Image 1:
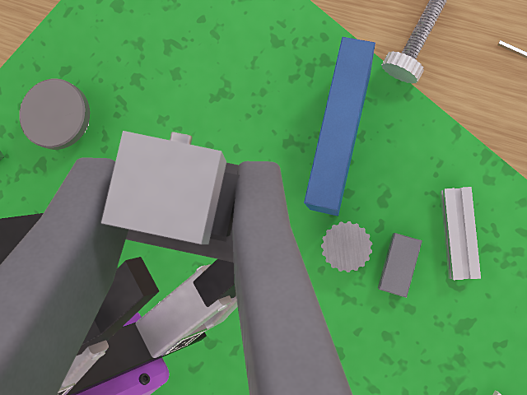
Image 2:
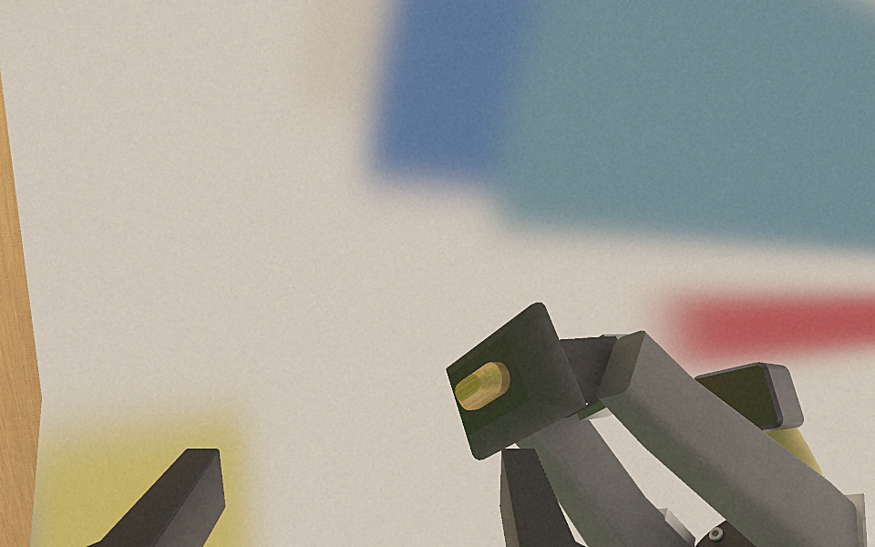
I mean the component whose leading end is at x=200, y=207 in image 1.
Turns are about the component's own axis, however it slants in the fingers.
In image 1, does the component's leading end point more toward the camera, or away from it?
Away

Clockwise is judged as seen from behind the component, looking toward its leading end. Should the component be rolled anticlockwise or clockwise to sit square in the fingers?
Anticlockwise

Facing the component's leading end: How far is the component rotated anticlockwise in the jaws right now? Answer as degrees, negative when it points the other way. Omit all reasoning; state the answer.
11

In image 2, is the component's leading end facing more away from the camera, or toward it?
Toward

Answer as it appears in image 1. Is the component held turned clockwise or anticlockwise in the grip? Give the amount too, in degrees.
Clockwise, 11°
